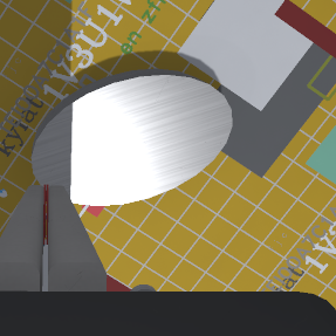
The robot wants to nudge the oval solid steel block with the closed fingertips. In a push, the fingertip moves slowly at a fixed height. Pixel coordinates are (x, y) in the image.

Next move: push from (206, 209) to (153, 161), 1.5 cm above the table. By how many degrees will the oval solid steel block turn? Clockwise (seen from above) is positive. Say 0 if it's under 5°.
0
